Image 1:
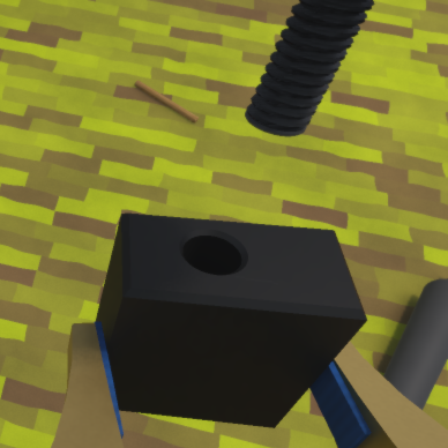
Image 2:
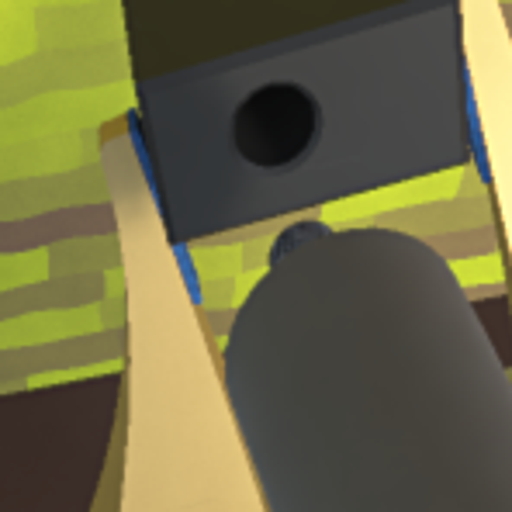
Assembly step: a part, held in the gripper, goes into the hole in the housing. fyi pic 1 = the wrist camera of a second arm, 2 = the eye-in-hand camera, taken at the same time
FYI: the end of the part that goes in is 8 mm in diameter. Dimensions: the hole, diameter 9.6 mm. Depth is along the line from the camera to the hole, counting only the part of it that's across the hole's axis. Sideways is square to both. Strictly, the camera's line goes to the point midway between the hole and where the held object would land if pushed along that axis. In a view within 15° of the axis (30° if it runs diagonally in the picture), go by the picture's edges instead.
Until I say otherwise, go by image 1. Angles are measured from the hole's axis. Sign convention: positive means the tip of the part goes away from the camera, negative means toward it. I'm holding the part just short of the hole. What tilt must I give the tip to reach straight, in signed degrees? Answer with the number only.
6
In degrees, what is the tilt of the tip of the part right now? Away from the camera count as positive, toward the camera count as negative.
-6°
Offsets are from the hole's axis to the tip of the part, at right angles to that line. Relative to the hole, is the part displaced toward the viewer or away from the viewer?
Toward the viewer
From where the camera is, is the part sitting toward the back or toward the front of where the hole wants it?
front
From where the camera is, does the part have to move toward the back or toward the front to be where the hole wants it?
back
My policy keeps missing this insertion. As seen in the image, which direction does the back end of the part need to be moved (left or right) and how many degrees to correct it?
Left, 2 degrees
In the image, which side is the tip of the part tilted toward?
Left
